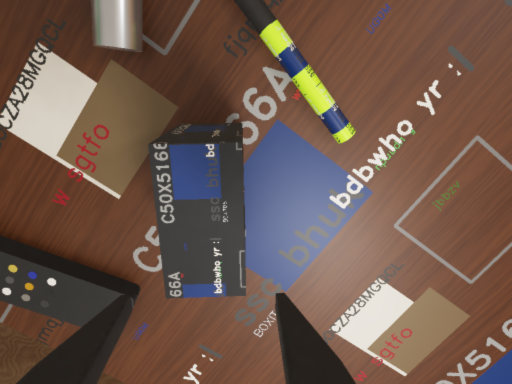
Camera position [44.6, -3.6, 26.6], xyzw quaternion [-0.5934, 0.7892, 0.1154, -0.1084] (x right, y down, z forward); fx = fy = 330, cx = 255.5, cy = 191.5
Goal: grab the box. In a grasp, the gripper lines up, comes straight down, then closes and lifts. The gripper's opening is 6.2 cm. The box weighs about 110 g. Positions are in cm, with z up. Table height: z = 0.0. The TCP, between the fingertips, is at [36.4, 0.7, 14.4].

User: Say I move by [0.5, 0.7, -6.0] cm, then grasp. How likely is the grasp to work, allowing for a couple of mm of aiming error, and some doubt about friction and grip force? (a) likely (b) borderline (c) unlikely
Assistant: b

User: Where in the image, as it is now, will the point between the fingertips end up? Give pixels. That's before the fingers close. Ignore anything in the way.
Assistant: [202, 235]
